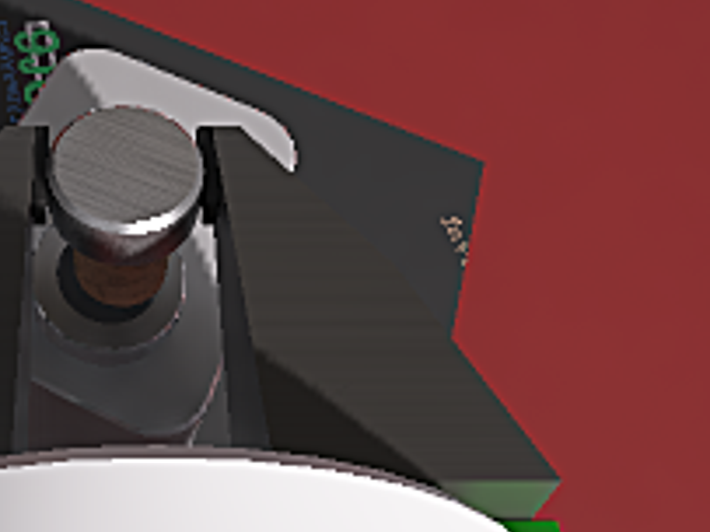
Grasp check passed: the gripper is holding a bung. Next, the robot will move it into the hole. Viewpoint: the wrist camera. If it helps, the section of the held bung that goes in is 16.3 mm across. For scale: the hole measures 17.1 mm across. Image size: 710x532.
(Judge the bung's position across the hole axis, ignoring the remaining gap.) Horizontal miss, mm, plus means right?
2 mm
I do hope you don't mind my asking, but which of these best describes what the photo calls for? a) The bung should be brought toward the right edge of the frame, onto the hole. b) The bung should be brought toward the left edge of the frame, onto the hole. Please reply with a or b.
b
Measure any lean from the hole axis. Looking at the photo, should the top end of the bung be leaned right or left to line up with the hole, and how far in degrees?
Right, 5.8°
